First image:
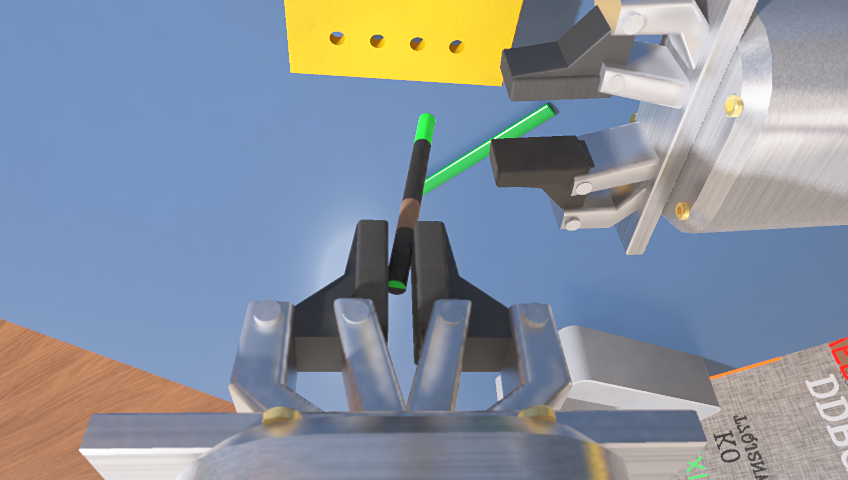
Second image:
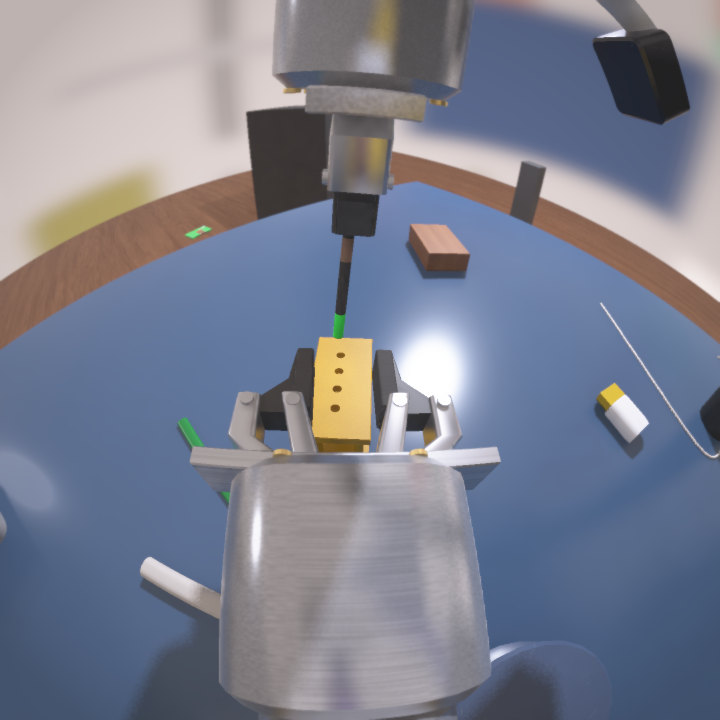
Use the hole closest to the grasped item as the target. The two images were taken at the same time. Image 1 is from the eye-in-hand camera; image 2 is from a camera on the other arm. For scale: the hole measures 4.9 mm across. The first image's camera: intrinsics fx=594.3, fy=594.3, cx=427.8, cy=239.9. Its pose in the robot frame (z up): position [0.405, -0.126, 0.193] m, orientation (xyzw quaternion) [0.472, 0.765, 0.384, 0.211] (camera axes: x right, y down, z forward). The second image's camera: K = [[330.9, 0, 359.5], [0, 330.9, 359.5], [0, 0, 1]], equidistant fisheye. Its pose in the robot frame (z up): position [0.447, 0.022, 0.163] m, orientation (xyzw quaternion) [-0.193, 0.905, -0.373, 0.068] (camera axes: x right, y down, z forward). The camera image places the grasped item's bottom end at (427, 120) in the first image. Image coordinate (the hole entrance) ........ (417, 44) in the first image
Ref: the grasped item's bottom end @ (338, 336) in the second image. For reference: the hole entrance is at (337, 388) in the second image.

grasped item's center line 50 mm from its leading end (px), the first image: (401, 255)
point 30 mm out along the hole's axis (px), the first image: (420, 106)
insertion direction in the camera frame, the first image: [-0.04, -0.79, 0.62]
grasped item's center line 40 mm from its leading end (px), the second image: (347, 246)
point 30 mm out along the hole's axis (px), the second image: (335, 346)
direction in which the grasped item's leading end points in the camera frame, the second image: [-0.12, 0.80, 0.59]
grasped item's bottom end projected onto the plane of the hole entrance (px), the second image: (340, 391)
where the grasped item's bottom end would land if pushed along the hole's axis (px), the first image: (422, 39)
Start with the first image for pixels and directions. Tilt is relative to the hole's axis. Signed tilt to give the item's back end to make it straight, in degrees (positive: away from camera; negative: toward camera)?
+7°
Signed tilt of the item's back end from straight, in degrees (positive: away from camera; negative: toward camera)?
-7°
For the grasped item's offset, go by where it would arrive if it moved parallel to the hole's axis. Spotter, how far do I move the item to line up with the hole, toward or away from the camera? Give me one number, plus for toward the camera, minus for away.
-1.4 mm
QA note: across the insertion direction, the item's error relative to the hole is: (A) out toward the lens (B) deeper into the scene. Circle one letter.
A
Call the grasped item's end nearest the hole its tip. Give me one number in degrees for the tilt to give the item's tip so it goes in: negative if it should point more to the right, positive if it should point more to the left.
+8°
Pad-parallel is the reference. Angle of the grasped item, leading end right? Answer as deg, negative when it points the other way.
9
